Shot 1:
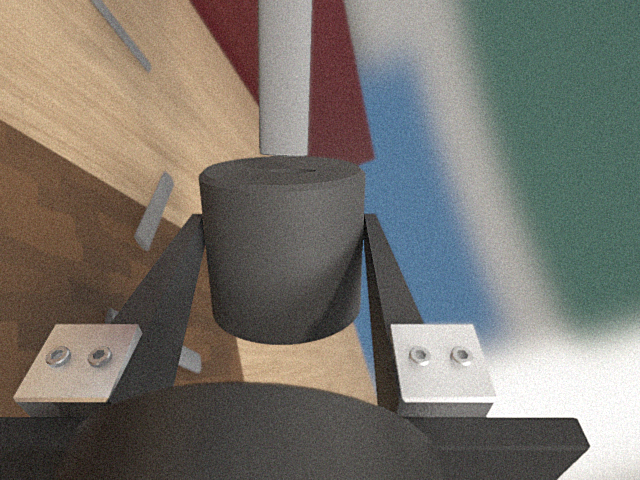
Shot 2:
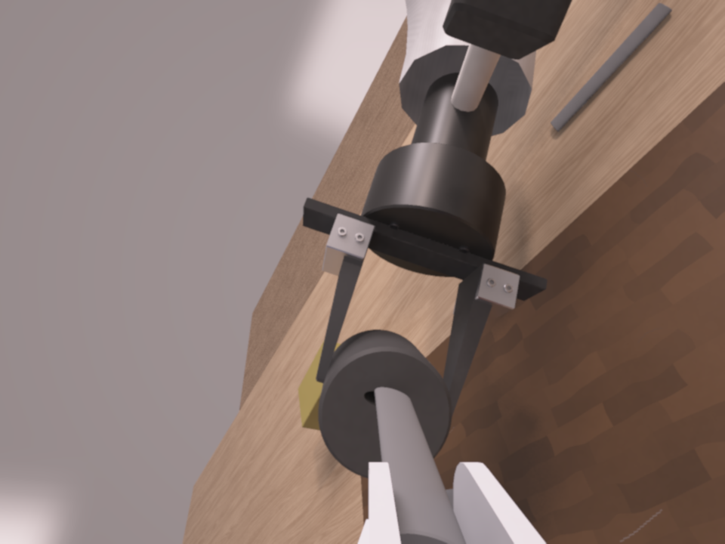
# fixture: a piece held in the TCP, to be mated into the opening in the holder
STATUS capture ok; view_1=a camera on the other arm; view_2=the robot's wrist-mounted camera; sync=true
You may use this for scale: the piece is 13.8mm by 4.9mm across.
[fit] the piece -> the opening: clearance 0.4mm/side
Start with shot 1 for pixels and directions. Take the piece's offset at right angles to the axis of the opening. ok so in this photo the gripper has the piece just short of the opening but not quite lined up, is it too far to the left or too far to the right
too far to the left

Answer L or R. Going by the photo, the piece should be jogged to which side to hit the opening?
R

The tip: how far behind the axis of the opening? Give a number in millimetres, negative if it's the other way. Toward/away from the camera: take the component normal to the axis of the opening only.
-4

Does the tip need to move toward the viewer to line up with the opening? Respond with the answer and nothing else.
No

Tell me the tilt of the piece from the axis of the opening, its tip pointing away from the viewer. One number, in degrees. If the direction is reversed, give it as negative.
0

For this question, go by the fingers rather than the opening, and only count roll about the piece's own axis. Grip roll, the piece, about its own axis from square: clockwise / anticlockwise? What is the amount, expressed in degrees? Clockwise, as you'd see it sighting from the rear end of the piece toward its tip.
18° clockwise

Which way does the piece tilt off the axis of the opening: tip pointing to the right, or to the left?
Left

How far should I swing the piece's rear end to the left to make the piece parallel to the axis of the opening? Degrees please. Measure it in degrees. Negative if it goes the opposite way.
2
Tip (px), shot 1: (283,155)
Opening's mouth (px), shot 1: (291,170)
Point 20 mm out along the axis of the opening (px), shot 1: (290,100)
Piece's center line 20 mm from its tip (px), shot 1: (284,80)
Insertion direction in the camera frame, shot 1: [0.00, 0.94, 0.35]
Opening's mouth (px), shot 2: (382,400)
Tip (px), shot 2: (392,395)
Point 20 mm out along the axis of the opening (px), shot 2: (387,419)
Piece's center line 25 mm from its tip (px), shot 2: (398,419)
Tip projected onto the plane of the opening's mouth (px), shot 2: (391,391)
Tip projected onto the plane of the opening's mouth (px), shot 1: (283,173)

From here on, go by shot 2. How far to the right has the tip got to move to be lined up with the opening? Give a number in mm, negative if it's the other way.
-4

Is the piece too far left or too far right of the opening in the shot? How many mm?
Right, 4 mm

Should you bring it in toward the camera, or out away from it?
Out away from it

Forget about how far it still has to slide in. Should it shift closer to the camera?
No
